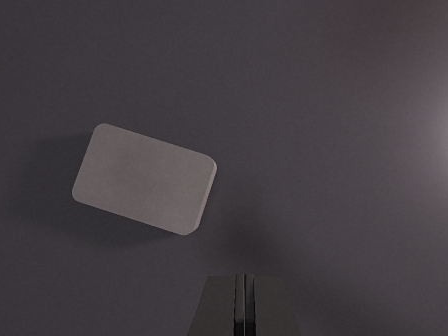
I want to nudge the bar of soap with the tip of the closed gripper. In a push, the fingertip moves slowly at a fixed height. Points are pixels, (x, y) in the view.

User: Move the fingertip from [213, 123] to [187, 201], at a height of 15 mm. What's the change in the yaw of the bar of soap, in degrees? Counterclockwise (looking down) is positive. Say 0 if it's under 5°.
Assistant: -42
